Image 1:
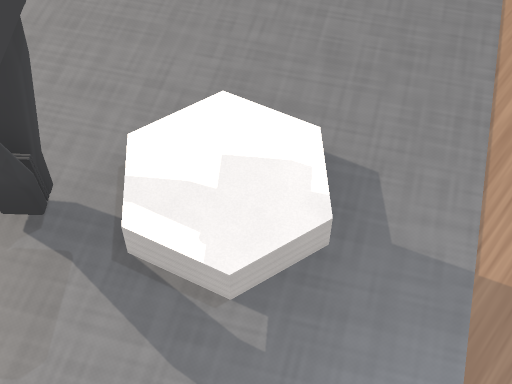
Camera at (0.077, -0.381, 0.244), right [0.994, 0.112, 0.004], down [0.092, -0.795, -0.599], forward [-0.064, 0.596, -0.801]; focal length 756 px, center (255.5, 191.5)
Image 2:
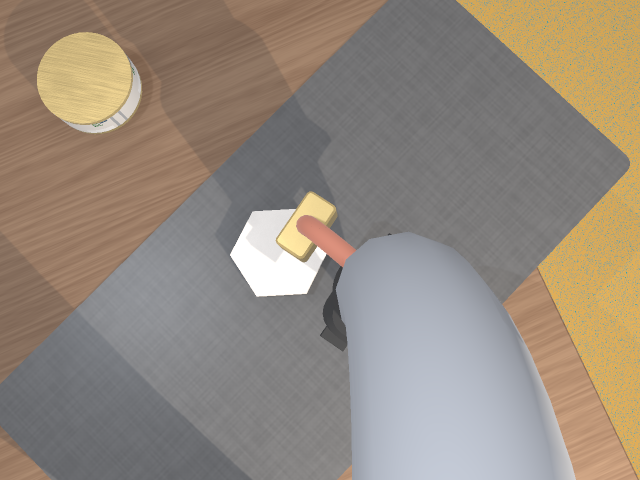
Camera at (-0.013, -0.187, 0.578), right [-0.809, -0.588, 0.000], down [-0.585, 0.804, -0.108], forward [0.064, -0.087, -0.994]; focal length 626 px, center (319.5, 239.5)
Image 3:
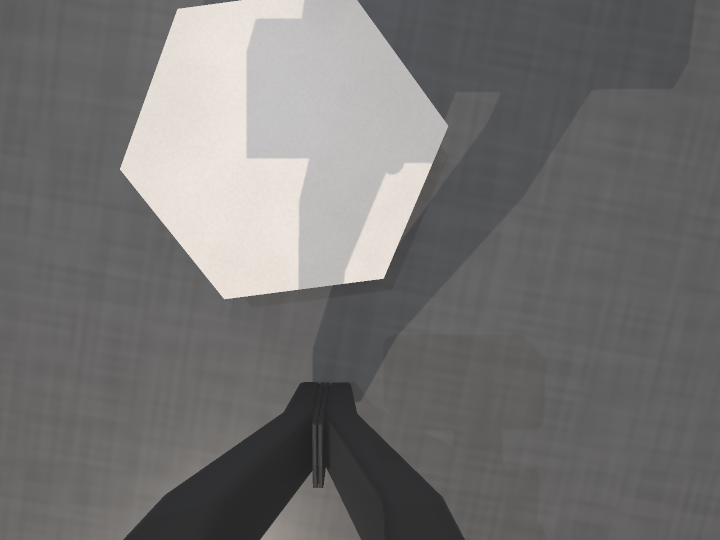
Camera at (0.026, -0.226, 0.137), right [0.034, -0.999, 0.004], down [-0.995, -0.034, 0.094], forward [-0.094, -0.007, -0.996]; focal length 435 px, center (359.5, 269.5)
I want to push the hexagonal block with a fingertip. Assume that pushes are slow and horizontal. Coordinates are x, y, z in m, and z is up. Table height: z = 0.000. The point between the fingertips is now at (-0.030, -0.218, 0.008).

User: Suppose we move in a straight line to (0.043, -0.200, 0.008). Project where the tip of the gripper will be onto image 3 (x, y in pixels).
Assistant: (269, 166)

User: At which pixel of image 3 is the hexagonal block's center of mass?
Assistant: (288, 153)

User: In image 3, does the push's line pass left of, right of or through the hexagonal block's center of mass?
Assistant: Left of it

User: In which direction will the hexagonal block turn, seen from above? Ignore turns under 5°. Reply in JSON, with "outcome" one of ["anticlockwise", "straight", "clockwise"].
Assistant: {"outcome": "clockwise"}

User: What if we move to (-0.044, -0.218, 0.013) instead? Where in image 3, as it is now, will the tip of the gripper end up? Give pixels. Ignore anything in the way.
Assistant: (322, 460)

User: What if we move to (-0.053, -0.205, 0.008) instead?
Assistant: (281, 479)
